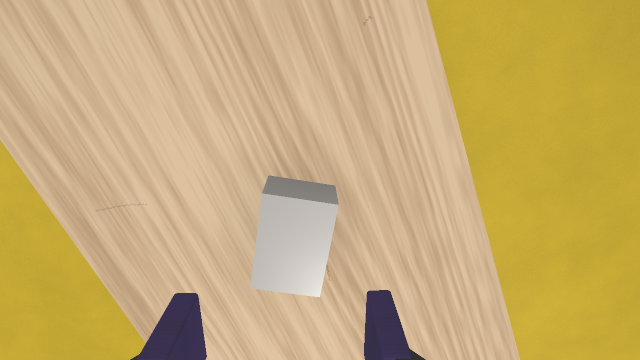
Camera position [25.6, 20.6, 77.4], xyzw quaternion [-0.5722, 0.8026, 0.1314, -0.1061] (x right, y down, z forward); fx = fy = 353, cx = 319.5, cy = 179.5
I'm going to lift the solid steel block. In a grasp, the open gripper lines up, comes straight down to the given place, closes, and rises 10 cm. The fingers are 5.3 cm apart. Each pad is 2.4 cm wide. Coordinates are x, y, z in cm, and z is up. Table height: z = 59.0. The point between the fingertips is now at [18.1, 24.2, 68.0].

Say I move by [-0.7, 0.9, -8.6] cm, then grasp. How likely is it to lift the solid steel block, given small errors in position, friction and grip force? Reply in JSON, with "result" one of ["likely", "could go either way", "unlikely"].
{"result": "could go either way"}

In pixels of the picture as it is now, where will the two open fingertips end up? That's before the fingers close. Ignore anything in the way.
[238, 228] and [331, 227]

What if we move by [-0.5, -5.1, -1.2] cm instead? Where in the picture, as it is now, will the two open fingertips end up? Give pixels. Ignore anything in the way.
[351, 271] and [501, 269]

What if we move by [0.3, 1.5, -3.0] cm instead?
[188, 276] and [318, 275]

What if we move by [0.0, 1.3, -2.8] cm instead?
[194, 285] and [325, 283]

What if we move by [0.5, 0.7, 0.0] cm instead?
[175, 320] and [338, 317]

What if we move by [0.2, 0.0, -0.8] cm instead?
[207, 303] and [359, 301]

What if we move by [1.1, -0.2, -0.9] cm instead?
[203, 280] and [358, 278]
